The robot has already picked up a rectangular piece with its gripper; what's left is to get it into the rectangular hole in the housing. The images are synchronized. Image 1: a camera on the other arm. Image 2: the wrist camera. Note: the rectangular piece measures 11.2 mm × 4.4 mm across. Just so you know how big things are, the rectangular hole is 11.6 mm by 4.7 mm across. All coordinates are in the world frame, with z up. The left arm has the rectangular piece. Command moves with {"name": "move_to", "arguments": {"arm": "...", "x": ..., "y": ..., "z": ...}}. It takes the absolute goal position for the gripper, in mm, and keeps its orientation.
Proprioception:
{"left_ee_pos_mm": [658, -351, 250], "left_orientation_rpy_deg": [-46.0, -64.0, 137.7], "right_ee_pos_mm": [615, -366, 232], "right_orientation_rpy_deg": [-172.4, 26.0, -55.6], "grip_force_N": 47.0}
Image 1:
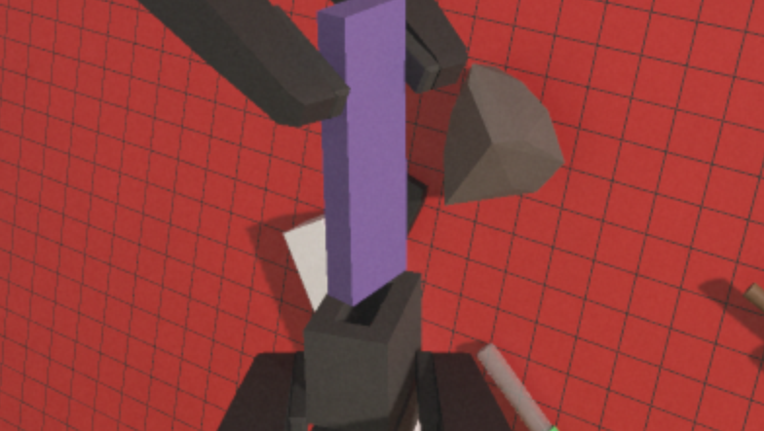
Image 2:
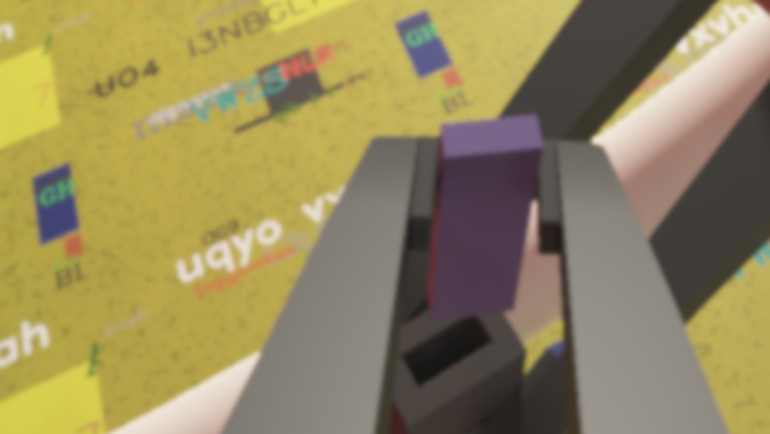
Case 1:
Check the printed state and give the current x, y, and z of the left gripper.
[658, -351, 250]
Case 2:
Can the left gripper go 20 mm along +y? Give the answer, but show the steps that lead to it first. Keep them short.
Now at [658, -351, 250]
Move by [0, 20, 0]
x: 658 + 0 = 658
y: -351 + 20 = -331
z: 250 + 0 = 250
Answer: {"name": "move_to", "arguments": {"arm": "left", "x": 658, "y": -331, "z": 250}}
